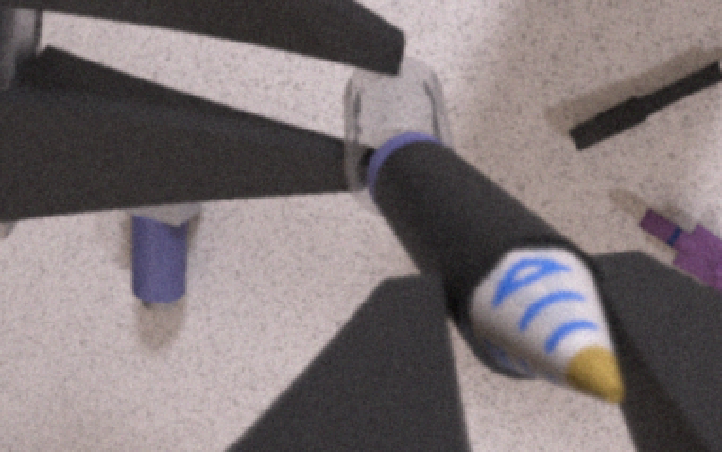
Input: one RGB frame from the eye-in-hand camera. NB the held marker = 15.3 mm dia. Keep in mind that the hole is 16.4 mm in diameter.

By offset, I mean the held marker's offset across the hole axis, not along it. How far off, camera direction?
7.0 mm too close to the camera.

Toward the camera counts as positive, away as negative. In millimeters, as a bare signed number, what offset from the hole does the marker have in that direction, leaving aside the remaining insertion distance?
7.0

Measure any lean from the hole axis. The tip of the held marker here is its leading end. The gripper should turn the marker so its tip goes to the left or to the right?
So the tip goes to the right.

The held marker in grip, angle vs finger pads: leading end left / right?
Left

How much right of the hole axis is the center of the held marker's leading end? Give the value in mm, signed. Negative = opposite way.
1.6

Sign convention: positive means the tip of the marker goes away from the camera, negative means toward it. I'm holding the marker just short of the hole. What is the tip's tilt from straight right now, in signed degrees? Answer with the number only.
21

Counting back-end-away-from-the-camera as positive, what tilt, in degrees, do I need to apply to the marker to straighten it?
21 degrees

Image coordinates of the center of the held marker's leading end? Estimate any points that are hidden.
(411, 176)

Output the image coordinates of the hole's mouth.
(401, 174)

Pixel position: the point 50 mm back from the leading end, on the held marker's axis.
(485, 256)

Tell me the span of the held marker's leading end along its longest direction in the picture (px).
80 px

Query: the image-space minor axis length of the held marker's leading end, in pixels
77 px

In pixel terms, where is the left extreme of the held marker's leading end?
(372, 182)

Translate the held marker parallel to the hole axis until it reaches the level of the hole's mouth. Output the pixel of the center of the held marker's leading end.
(407, 139)

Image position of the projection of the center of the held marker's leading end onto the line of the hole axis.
(405, 212)
